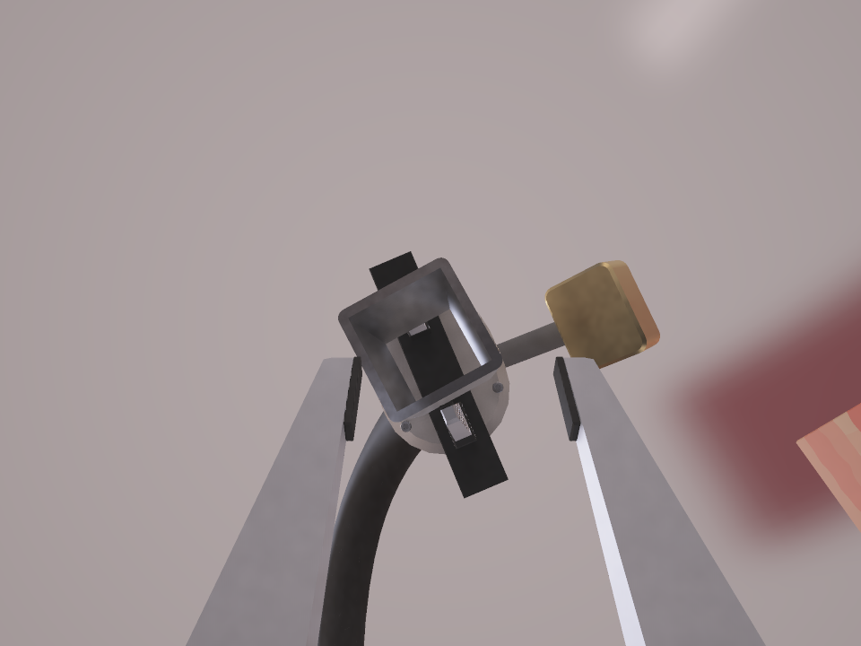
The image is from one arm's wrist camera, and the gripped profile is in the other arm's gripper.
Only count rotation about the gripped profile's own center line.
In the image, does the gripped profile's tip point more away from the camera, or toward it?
Toward
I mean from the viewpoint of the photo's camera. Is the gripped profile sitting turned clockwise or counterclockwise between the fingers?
Counterclockwise
